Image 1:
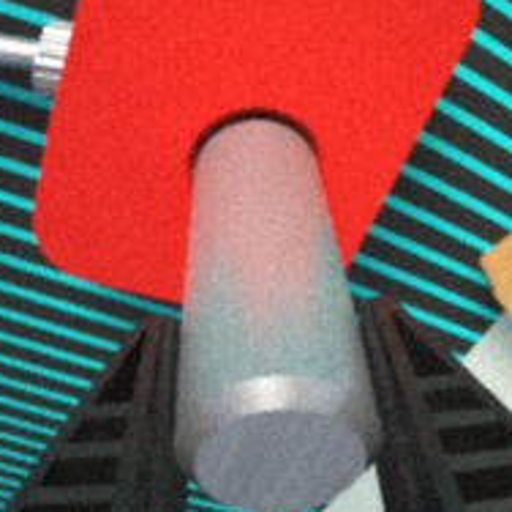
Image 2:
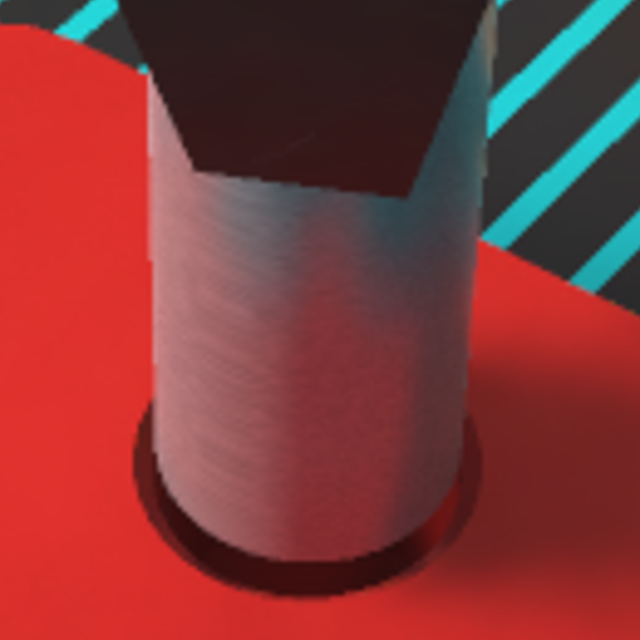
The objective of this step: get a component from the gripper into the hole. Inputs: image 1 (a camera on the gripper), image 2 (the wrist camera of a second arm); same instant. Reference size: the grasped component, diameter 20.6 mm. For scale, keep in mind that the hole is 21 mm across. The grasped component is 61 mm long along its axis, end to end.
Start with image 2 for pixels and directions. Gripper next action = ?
It's lined up and straight, so slide it straight in.
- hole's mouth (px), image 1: x=255, y=171
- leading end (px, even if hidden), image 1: x=255, y=171
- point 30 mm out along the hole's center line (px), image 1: x=263, y=273
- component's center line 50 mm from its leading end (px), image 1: x=273, y=382
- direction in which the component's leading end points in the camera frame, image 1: [-0.07, -0.68, 0.73]
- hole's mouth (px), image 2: x=307, y=459
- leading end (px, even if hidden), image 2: x=308, y=456
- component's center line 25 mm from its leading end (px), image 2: x=315, y=210
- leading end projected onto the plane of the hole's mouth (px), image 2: x=308, y=458
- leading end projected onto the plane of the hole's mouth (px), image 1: x=255, y=171
